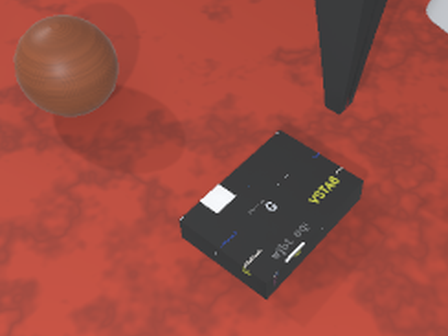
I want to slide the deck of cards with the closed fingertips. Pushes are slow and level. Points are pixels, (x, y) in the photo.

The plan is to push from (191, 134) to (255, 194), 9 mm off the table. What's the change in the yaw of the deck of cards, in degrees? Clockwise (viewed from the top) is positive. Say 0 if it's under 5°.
0
